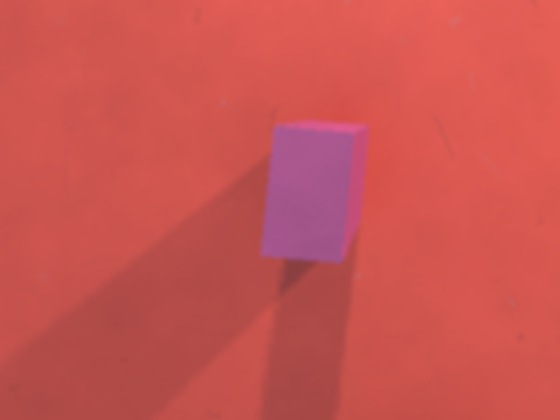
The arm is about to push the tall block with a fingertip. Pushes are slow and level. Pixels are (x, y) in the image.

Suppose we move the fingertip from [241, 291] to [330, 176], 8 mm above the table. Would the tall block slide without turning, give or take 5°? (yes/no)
yes
